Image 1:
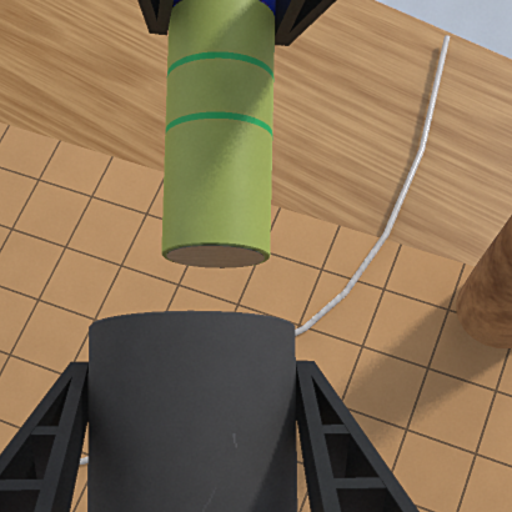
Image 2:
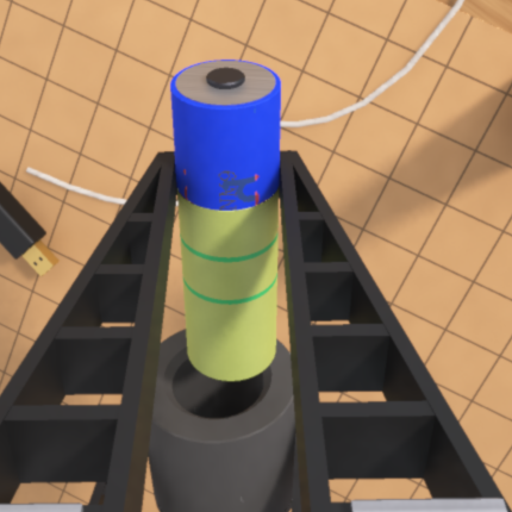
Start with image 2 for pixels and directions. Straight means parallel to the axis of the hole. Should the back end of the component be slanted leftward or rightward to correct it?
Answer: It should be slanted leftward.

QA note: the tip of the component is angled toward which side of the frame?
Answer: Left

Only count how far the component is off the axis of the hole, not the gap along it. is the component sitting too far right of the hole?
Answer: yes

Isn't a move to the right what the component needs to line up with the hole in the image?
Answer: No

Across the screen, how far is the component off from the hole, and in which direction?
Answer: 3.9 mm to the right

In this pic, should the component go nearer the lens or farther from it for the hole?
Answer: Farther
